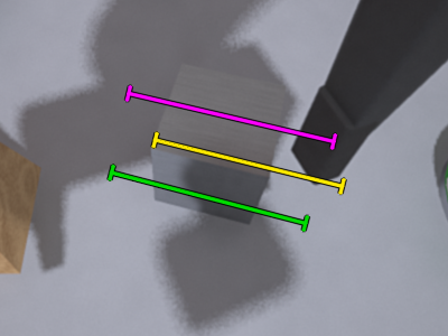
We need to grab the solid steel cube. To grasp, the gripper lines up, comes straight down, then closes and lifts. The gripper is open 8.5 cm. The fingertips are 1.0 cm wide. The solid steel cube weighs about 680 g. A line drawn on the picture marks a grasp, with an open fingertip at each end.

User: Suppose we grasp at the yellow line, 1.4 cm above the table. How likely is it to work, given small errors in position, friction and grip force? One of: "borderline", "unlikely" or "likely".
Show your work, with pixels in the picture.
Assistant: Open fingertips: (155, 140) and (342, 186)
Way in: clear.
The fingers overlap it by 3.0 cm from their tips.
Width at the pads: 4.4 cm
Once gripped, the pads press on it head-on.
Weight: about 680 g
Center of mass: (216, 146), 0.1 cm horizontally from the middle of where it's gripped
The pads can hold that.
Answer: likely
